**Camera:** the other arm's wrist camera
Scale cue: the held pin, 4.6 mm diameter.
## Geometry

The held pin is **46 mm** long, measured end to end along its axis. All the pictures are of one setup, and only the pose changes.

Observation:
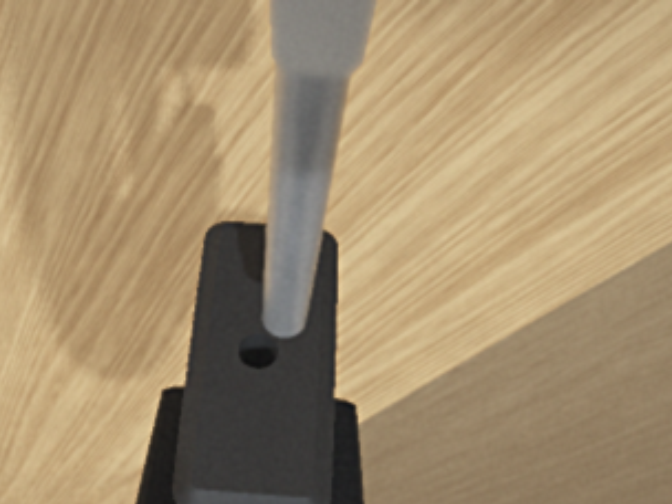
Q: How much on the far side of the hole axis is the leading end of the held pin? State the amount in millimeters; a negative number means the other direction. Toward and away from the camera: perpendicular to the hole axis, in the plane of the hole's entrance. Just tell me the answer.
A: -1.3
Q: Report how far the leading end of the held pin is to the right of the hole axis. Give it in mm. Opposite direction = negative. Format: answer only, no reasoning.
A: 2.6
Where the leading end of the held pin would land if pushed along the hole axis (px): (278, 362)
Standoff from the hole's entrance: 9.8 mm

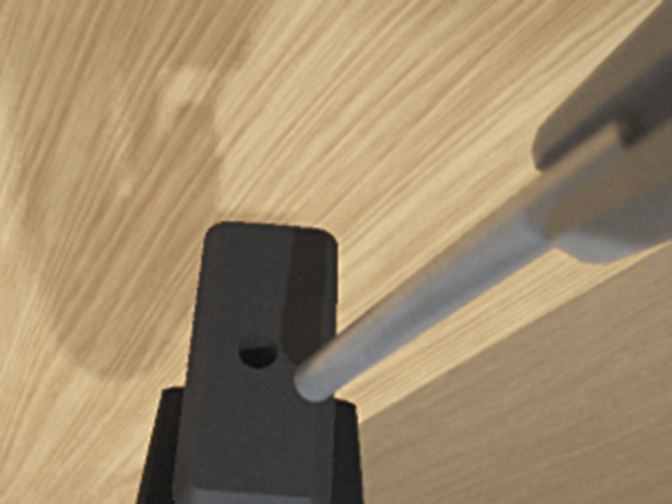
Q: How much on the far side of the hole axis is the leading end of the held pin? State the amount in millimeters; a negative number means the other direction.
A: -5.6
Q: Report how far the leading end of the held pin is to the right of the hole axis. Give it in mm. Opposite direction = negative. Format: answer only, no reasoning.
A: 6.6
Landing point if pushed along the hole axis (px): (306, 400)
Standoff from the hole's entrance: 4.6 mm

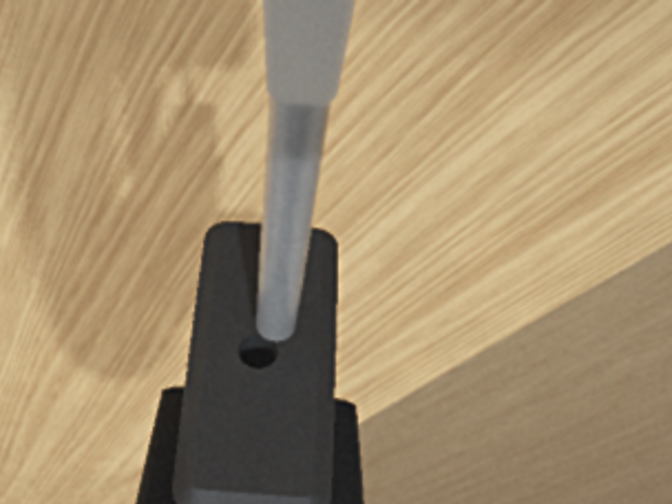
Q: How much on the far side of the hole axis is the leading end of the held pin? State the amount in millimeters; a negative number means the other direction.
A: 2.3
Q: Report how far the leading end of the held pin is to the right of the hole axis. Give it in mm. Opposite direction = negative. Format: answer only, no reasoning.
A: 1.8
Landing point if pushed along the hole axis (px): (274, 336)
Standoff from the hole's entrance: 2.3 mm

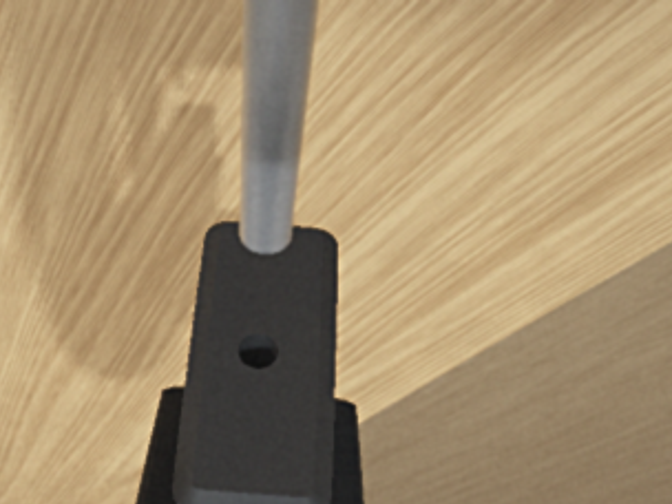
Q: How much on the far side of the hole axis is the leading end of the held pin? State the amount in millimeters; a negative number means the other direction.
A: 0.0
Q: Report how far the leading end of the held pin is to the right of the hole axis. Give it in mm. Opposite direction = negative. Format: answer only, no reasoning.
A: 0.0
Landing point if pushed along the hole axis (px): (258, 350)
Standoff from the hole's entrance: 22.2 mm

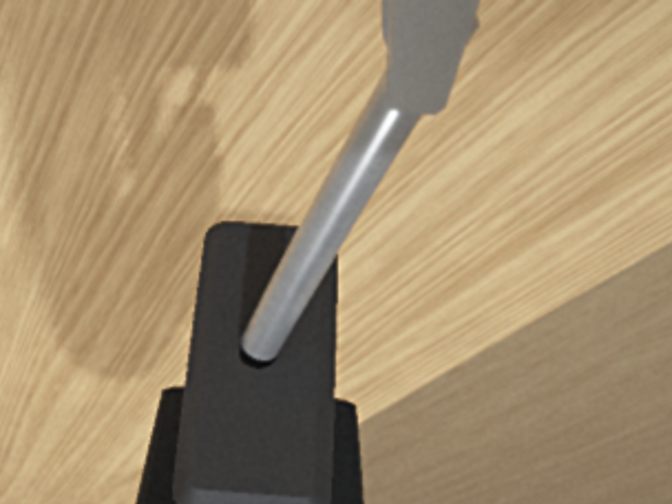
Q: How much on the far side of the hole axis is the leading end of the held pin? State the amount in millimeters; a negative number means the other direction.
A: 0.0
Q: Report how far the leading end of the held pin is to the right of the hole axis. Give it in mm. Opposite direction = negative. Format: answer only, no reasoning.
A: 0.0
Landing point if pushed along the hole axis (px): (258, 350)
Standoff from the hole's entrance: 0.8 mm

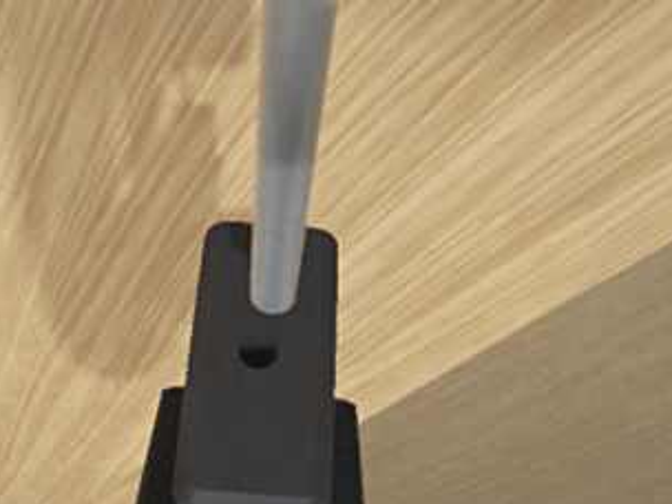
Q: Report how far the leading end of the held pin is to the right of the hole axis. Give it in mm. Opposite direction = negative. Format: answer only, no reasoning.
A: 1.2
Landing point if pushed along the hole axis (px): (267, 351)
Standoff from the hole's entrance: 12.0 mm

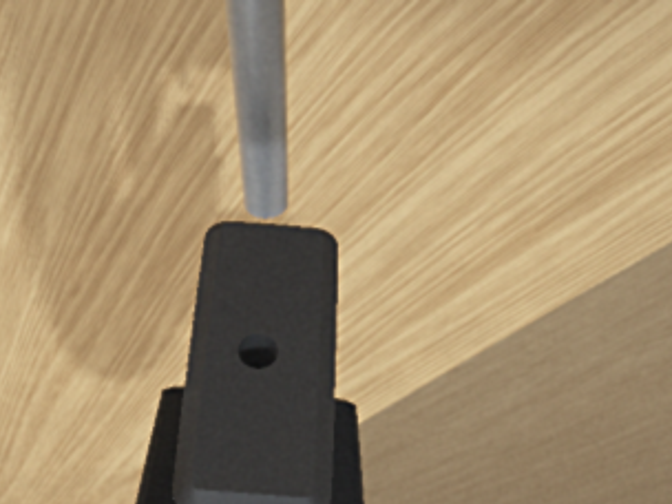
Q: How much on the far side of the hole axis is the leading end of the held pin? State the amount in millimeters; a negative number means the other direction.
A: 8.1
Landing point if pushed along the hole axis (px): (260, 295)
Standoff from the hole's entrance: 17.3 mm

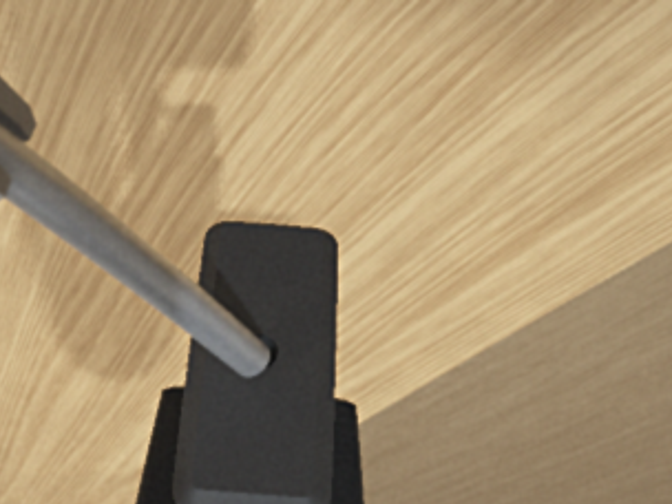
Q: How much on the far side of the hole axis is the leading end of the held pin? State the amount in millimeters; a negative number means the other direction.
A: -2.0
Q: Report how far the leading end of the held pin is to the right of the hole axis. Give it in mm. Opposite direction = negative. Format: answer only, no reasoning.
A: -0.2
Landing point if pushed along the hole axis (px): (255, 365)
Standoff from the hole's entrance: 1.1 mm
